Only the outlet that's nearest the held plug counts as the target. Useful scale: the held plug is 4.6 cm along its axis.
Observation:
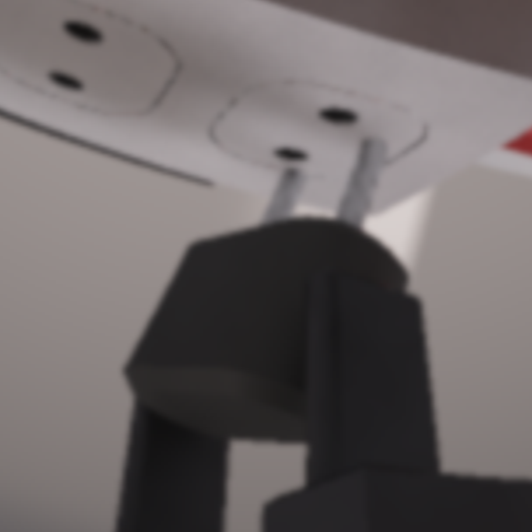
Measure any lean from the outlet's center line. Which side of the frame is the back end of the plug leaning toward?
Left
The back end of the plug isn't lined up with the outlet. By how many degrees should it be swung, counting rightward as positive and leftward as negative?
+11°
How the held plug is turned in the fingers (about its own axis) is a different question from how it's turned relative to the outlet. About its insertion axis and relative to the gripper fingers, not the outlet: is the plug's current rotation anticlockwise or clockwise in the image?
clockwise
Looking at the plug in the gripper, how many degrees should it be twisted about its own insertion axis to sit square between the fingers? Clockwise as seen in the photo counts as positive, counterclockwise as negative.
-10°
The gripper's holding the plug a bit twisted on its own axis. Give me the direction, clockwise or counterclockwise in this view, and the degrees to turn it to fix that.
Counterclockwise, 10°
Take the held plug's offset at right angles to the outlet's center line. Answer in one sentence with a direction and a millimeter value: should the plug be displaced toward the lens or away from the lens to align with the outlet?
It should be displaced 6 mm toward the lens.
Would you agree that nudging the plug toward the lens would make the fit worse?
No
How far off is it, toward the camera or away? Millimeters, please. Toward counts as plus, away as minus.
-6 mm
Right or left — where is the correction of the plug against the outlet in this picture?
Left
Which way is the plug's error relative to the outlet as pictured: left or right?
Right
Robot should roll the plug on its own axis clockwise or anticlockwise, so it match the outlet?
anticlockwise
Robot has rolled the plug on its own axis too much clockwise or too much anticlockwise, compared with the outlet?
clockwise
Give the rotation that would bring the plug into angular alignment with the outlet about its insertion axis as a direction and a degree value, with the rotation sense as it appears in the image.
anticlockwise 17 deg
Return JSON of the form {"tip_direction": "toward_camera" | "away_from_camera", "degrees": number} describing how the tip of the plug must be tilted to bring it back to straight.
{"tip_direction": "toward_camera", "degrees": 11}
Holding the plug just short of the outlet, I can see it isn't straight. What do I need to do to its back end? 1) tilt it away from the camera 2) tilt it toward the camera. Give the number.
1
